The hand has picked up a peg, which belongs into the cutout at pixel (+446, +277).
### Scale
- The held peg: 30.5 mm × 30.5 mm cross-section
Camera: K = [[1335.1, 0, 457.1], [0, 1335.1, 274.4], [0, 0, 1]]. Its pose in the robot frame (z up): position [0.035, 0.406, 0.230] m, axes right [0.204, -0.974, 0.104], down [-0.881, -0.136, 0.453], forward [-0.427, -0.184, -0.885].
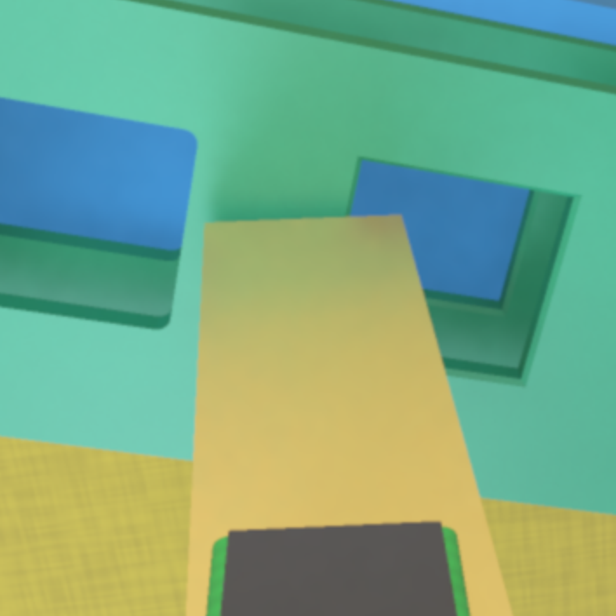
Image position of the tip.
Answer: (306,305)
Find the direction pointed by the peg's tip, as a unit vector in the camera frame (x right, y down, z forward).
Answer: [-0.15, -0.44, 0.88]
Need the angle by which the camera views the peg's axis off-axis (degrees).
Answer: 28
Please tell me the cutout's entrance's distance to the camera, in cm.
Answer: 21.8 cm
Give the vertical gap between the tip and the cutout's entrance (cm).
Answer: 0.3
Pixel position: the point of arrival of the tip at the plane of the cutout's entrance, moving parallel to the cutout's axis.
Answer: (306,296)
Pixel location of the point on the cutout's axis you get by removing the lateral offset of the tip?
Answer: (447,286)
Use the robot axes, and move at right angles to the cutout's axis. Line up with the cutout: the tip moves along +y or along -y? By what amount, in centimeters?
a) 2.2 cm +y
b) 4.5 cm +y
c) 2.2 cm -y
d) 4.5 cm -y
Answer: c
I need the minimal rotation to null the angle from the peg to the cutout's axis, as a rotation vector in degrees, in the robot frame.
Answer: [-2, -1, 0]
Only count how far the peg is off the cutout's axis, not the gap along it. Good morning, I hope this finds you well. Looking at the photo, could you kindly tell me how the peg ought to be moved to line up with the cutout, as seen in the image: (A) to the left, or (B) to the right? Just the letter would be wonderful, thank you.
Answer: B
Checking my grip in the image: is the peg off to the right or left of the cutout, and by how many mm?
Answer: Left, 23 mm
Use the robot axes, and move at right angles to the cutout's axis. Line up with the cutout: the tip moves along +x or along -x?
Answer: +x
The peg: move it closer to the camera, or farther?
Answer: Closer
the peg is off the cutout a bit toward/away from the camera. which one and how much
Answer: away, 1 mm
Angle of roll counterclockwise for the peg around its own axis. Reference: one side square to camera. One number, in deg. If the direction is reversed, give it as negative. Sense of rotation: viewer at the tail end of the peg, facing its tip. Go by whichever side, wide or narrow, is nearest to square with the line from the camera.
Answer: -4
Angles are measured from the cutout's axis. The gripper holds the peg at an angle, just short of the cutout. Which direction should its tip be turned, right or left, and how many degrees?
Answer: Right, 3 degrees
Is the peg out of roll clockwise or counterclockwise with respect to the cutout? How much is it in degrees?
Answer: 12° counterclockwise
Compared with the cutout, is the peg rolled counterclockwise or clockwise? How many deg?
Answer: 12° counterclockwise
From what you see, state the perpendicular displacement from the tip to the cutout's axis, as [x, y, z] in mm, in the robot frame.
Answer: [6.9, -21.9, 0.0]
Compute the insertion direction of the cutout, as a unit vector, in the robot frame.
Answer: [0.00, 0.00, -1.00]
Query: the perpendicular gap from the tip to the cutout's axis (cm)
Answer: 2.3
